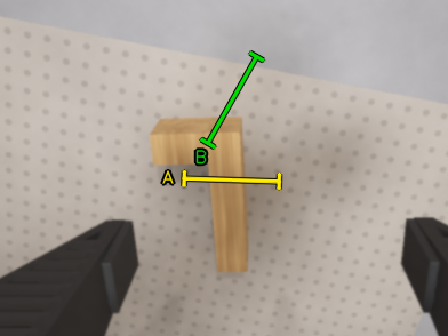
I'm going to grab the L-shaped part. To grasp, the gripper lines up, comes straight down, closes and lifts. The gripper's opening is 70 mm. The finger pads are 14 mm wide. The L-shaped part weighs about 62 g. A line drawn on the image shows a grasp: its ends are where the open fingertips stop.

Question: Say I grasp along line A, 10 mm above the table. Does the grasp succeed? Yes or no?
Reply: Yes
